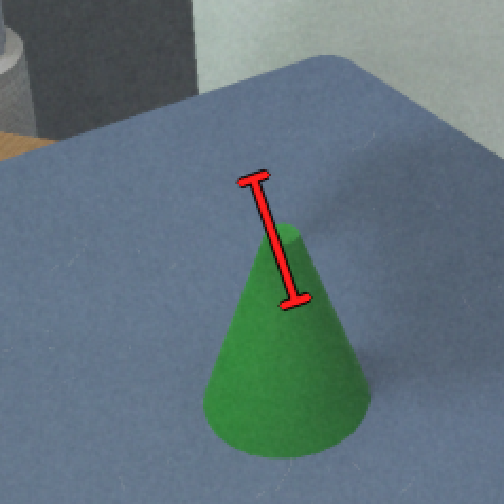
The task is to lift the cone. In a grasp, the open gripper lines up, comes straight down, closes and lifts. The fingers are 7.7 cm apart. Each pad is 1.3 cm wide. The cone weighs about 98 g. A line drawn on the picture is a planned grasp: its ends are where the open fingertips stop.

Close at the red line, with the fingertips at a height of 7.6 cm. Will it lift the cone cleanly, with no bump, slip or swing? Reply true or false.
true
